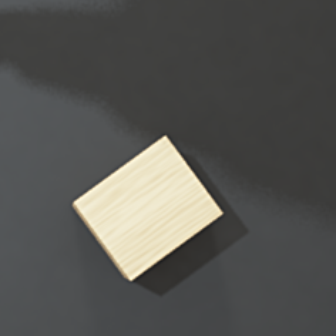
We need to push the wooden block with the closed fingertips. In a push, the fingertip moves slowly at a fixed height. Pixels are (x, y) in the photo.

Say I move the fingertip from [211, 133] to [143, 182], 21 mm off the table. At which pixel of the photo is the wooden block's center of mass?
[144, 209]

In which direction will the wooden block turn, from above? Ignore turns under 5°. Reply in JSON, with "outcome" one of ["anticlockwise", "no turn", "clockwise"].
{"outcome": "anticlockwise"}
